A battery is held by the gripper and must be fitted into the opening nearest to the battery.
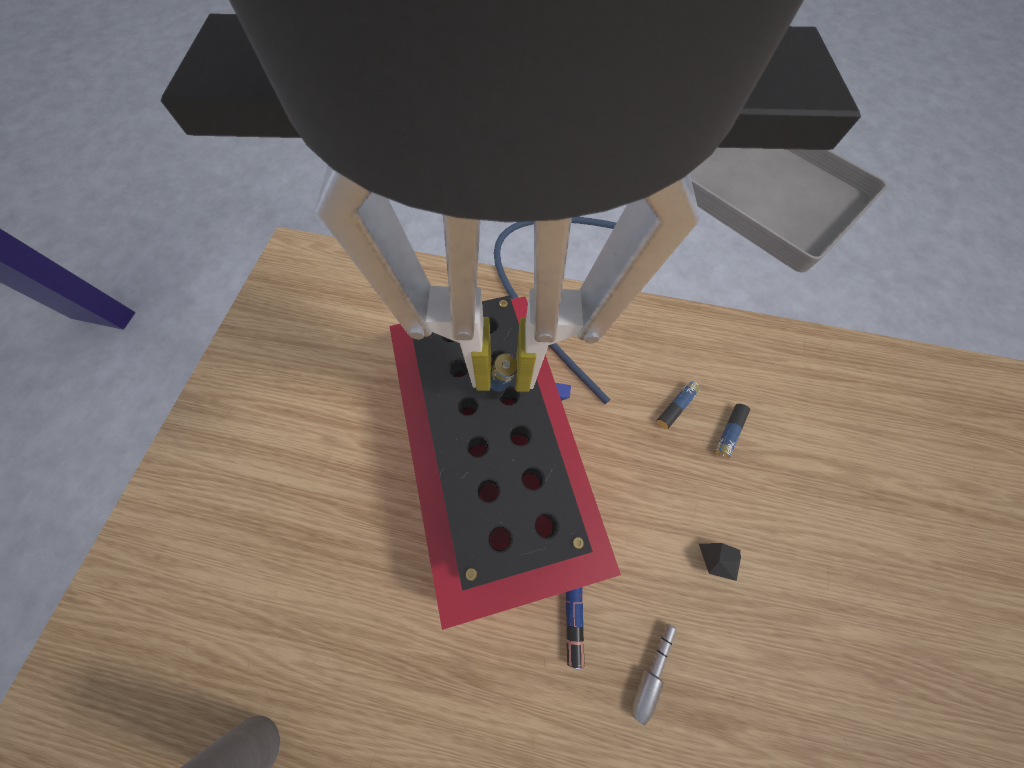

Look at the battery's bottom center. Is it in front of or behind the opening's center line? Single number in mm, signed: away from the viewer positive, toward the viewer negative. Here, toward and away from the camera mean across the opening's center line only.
0.6
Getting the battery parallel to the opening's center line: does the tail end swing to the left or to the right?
Left
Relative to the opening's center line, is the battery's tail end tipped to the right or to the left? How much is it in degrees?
7.5° right
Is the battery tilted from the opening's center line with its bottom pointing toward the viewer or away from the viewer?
Away
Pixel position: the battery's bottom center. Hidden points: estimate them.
x=494, y=390
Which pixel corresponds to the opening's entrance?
x=508, y=395
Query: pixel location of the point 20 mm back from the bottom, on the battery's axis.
x=498, y=380
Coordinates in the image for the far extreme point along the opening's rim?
x=508, y=385
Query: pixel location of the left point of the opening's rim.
x=498, y=395
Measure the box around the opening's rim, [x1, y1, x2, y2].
[498, 385, 518, 404]
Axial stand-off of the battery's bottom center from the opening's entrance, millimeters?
5.7 mm
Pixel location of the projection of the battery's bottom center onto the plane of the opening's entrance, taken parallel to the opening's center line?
x=494, y=394
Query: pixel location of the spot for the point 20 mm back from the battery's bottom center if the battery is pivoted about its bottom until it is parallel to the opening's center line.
x=493, y=375
